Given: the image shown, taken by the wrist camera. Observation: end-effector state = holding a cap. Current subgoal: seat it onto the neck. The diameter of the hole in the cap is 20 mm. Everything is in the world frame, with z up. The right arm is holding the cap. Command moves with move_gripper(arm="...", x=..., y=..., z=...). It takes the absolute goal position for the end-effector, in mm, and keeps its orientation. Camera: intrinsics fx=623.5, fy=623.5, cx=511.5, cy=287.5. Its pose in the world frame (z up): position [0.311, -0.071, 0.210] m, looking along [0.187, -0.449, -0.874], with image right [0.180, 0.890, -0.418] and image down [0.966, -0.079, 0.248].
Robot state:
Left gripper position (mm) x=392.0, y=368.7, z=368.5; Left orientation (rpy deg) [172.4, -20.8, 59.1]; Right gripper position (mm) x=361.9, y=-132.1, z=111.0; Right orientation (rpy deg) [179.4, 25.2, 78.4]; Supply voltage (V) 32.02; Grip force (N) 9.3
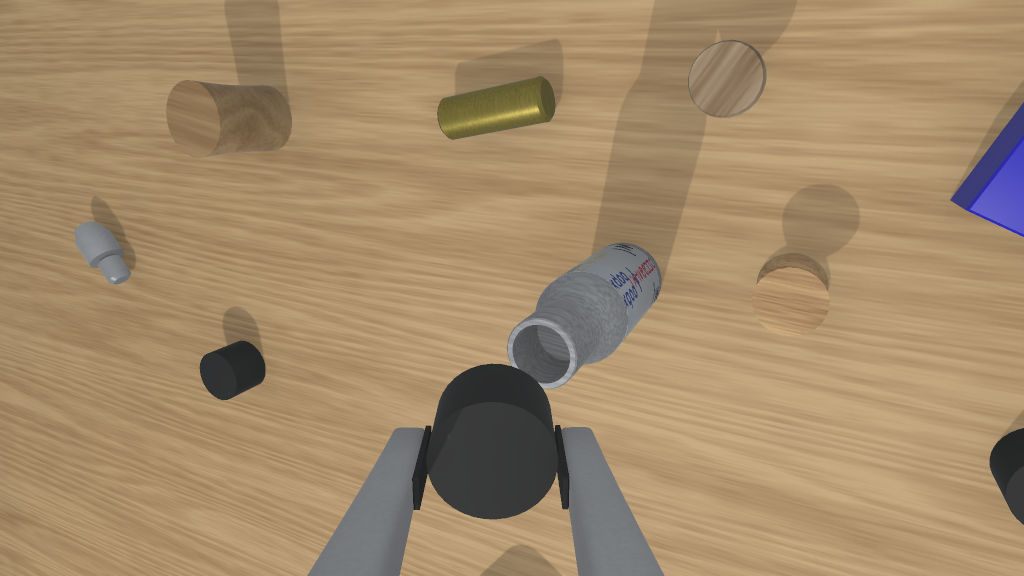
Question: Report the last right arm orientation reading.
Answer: [179.4, 25.2, 78.4]
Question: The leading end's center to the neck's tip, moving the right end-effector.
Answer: move_gripper(arm="right", x=357.0, y=-130.6, z=86.2)
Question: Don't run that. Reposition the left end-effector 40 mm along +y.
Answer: move_gripper(arm="left", x=392.0, y=408.7, z=368.5)
